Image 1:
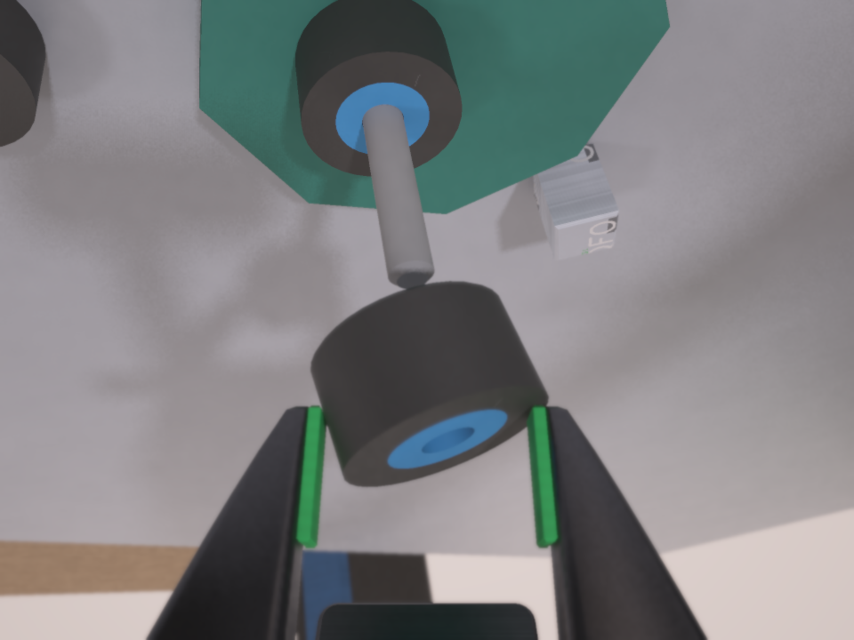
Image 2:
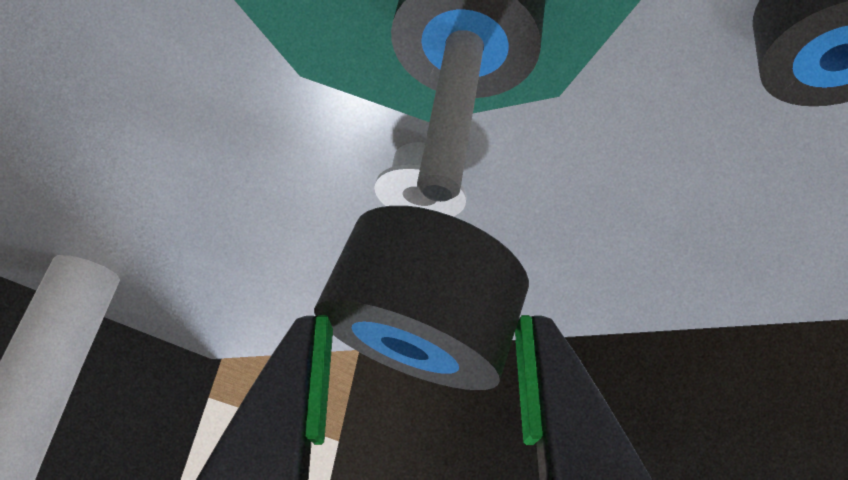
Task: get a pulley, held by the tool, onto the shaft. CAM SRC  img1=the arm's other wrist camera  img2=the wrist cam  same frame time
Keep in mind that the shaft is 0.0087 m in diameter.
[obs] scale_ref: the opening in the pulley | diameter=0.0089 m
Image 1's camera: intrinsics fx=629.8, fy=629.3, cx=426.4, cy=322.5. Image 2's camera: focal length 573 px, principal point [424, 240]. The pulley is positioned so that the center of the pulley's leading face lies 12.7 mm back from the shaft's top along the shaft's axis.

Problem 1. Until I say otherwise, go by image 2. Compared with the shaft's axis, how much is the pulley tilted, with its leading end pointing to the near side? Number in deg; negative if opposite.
1
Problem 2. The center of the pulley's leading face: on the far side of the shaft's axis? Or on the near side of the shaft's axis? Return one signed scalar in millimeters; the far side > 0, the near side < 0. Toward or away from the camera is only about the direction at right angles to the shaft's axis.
2
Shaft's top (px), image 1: [412, 280]
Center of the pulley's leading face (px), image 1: [407, 339]
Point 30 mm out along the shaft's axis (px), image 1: [441, 437]
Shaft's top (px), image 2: [437, 193]
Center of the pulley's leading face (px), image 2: [441, 256]
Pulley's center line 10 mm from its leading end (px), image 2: [422, 303]
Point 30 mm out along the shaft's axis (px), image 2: [410, 339]
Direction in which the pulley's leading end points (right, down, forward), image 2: [0.35, -0.83, 0.44]
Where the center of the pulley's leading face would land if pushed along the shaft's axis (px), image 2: [450, 200]
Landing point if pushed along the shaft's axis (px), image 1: [397, 277]
